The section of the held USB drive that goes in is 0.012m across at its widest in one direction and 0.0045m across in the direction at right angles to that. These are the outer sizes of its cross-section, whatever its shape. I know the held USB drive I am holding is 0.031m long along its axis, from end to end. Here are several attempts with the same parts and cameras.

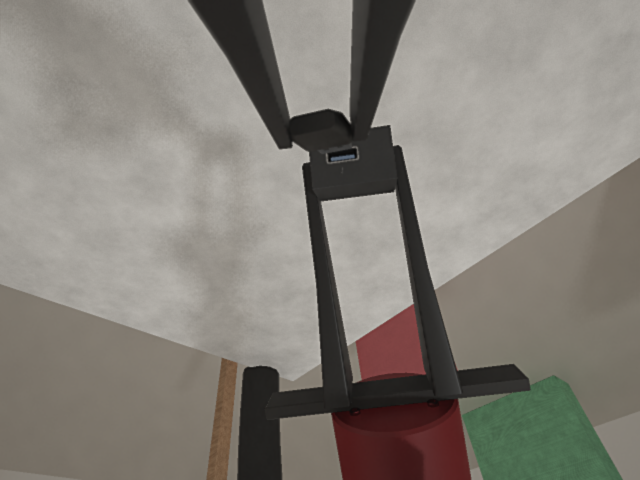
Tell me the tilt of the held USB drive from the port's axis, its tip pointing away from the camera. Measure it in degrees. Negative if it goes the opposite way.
5
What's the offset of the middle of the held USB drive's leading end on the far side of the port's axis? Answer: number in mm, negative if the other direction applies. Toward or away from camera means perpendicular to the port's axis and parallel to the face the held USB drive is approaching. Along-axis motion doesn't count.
-0.1
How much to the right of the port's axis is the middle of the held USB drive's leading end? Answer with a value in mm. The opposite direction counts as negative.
-1.4
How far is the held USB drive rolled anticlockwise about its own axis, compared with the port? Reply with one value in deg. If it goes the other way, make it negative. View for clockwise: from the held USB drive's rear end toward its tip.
0
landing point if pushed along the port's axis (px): [338, 156]

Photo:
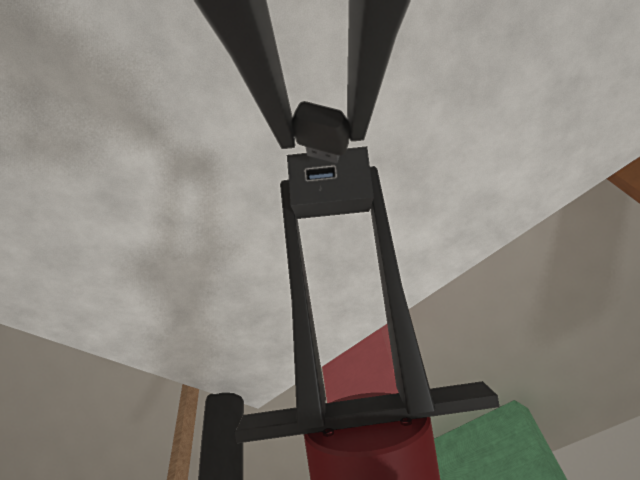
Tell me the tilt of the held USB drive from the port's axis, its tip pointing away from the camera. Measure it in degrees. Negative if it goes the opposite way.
0
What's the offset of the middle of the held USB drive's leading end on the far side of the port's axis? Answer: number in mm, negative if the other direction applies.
1.5
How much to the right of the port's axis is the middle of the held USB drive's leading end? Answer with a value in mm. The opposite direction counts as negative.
2.0
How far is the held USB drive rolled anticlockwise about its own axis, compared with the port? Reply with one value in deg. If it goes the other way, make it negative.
-22
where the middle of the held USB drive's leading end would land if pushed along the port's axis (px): [325, 169]

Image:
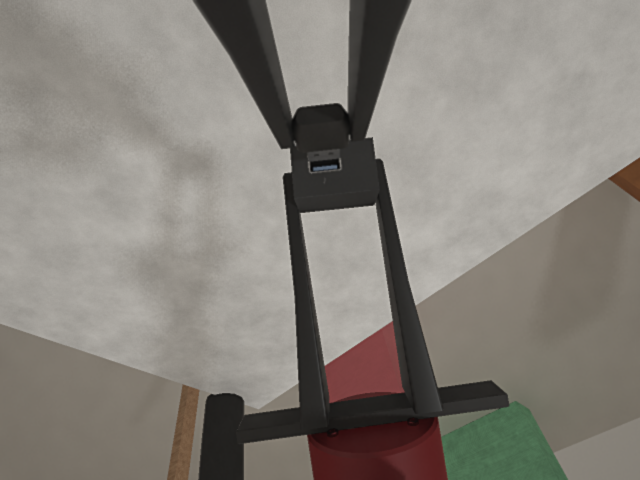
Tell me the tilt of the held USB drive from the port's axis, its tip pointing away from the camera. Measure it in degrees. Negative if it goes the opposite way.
0
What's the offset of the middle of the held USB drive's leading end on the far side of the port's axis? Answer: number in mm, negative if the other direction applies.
0.0
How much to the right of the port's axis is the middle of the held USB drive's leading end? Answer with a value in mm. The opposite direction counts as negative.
0.0
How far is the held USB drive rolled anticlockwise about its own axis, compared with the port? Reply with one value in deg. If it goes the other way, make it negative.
0
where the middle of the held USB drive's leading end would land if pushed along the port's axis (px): [324, 165]

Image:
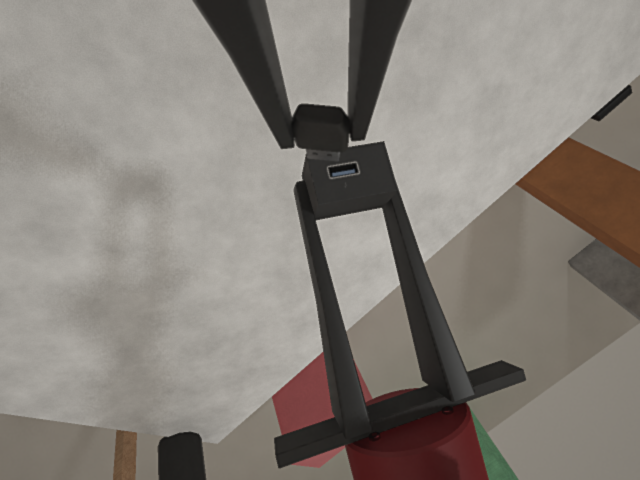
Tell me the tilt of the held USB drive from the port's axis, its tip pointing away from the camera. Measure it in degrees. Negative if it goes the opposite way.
6
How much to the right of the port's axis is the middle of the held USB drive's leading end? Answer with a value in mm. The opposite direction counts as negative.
-9.4
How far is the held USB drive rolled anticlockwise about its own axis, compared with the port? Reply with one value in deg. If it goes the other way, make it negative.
-20
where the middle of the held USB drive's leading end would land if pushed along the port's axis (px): [319, 167]

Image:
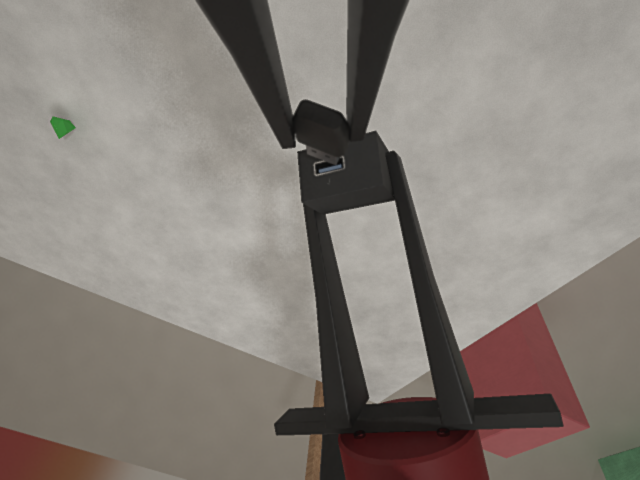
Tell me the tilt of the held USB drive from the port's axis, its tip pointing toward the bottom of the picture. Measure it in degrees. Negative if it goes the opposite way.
1
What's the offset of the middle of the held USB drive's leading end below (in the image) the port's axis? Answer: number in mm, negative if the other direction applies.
-0.8
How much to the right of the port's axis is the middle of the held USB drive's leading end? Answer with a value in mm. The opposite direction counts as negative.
1.8
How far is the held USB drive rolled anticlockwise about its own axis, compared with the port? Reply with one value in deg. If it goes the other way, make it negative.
-29
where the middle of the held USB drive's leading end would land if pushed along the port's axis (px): [333, 163]
